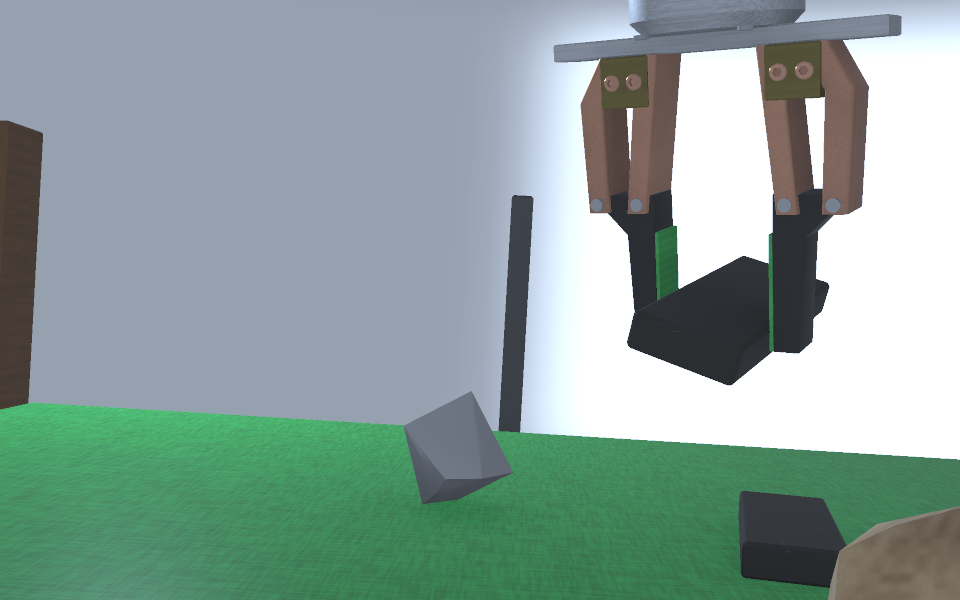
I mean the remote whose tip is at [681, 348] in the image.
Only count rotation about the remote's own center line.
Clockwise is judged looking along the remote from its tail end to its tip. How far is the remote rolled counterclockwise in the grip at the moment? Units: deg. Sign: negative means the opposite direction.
16

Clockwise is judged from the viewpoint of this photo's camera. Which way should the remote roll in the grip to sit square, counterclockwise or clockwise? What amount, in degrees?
16 degrees counterclockwise

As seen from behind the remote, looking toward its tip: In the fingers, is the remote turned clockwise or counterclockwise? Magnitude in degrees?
16 degrees counterclockwise

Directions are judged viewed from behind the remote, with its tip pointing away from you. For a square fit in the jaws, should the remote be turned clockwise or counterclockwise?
clockwise
